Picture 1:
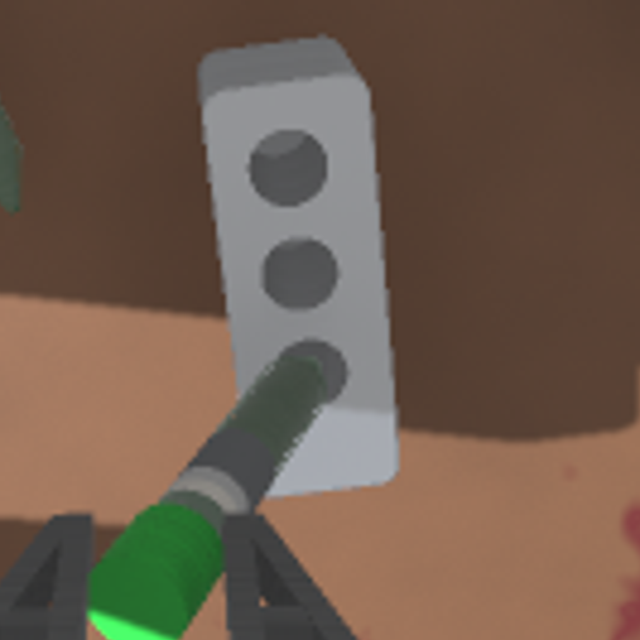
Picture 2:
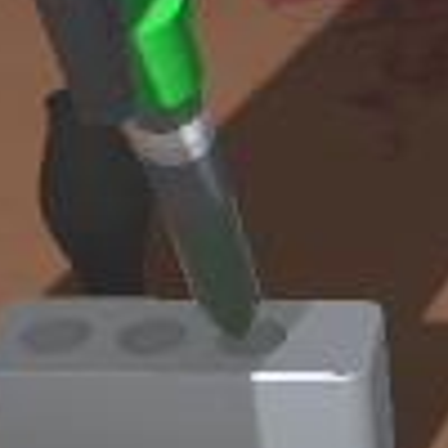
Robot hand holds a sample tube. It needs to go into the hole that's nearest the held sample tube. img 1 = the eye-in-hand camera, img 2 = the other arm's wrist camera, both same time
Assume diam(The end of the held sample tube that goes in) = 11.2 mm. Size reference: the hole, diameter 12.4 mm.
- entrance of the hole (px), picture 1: [310, 374]
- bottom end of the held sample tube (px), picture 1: [311, 364]
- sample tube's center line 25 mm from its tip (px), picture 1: [263, 429]
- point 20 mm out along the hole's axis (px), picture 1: [322, 425]
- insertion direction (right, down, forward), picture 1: [-0.01, -0.38, 0.92]
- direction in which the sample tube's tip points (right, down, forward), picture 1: [0.36, -0.40, 0.85]
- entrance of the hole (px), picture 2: [251, 337]
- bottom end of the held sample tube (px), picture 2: [240, 333]
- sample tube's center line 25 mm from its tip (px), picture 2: [209, 240]
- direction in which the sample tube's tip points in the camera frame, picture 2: [0.03, 0.54, 0.84]
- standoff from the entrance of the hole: 0.7 mm
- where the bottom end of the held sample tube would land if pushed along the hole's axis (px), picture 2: [240, 336]
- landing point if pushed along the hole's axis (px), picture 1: [311, 362]
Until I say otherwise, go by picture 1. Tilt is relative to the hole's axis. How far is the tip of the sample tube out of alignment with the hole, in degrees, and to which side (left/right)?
21 degrees, right
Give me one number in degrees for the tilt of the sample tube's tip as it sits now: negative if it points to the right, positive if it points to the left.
-21°
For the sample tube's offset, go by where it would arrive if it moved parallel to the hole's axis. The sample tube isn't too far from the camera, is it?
No, it isn't.
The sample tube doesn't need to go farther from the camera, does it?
Yes, it does.
